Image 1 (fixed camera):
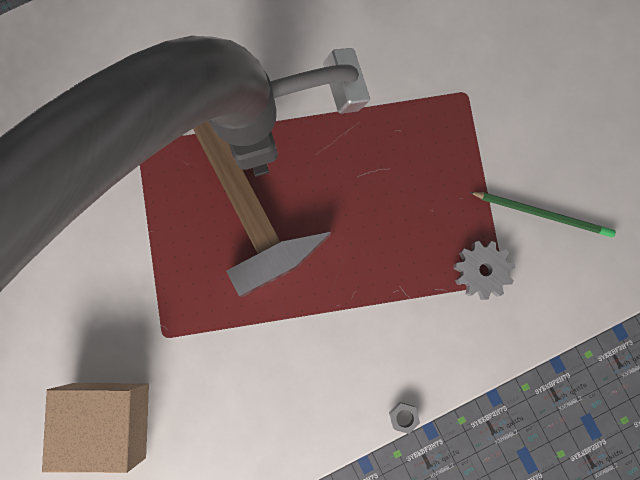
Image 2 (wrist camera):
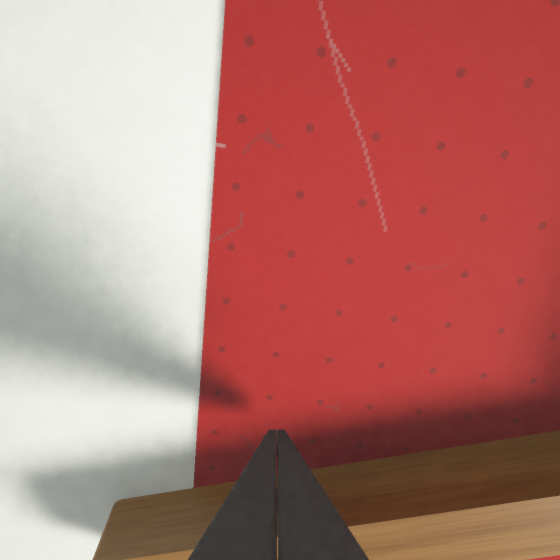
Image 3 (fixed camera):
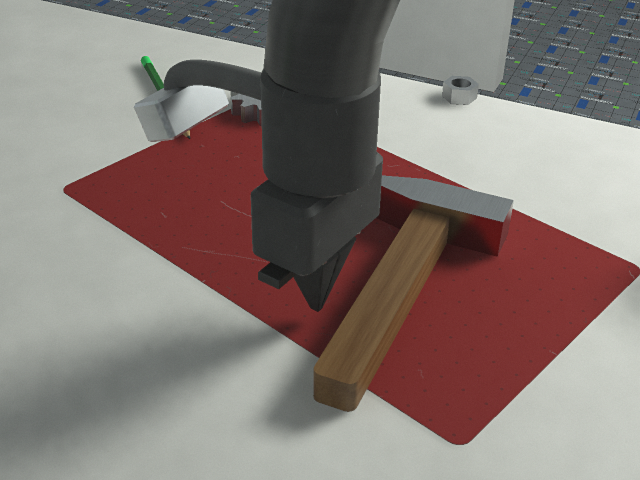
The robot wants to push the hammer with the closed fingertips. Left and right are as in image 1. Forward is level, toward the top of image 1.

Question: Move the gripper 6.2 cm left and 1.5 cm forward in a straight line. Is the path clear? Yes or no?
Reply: No
